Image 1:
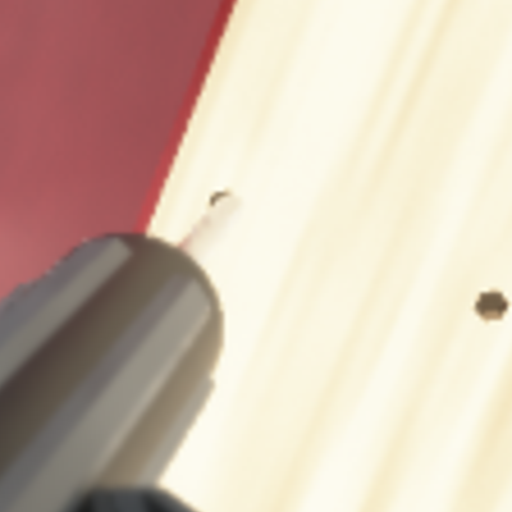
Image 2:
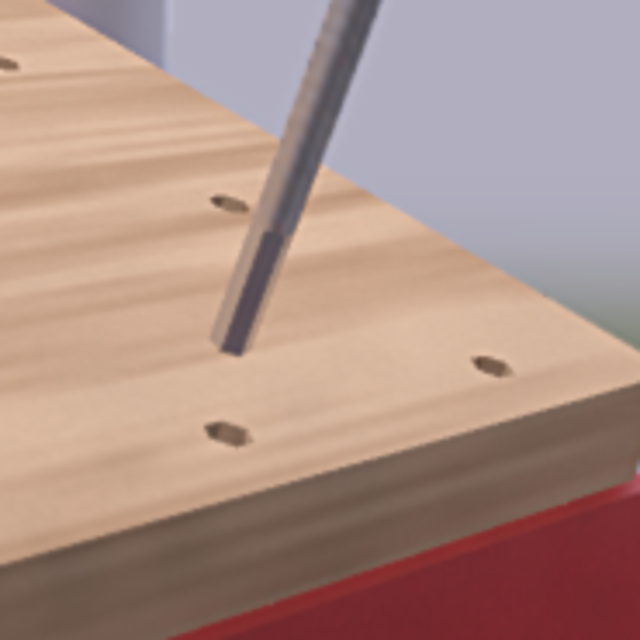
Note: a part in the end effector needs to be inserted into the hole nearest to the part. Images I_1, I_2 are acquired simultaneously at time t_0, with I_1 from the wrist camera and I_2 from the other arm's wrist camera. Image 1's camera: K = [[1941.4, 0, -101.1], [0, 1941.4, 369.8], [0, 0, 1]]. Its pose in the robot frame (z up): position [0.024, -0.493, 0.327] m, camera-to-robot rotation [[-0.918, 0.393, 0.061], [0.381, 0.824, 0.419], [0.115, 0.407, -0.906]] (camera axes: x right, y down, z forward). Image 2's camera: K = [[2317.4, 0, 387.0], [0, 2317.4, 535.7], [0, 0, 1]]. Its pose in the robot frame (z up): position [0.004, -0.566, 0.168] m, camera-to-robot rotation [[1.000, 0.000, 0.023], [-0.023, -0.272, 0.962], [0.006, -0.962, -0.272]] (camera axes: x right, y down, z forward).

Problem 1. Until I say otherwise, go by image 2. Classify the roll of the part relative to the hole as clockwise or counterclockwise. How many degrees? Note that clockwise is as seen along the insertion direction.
Unclear from this view: somewhere between 11° counterclockwise and 47° counterclockwise. I'd look again from closer, or from another side.
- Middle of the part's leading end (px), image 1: [231, 206]
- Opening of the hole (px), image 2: [228, 433]
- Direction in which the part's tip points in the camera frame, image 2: [-0.34, 0.79, 0.52]
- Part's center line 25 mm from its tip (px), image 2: [348, 21]
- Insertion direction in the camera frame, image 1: [0.22, -0.30, 0.93]

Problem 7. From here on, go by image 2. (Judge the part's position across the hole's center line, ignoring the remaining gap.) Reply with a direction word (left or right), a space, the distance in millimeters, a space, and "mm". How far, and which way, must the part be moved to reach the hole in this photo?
right 1.6 mm

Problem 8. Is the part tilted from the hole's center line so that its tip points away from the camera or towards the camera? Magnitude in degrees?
Away, 4°

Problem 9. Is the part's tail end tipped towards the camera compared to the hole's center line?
Yes

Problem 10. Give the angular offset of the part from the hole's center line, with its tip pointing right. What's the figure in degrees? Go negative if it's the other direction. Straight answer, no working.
-4

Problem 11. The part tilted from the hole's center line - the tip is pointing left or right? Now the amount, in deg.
Left, 4°
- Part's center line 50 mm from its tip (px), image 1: [139, 313]
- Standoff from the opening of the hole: 7.0 mm
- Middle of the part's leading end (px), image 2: [229, 346]
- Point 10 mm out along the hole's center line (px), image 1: [217, 226]

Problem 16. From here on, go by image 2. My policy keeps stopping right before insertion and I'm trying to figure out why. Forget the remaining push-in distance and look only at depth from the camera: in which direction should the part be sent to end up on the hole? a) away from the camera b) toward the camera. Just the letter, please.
a

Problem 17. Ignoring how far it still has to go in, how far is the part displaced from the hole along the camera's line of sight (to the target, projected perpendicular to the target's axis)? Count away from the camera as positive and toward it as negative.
-1.1 mm
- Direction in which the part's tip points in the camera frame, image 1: [0.31, -0.25, 0.92]
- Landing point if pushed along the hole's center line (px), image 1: [235, 192]
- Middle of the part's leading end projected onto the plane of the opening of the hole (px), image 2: [205, 434]
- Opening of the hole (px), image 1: [223, 205]
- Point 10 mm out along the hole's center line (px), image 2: [263, 308]
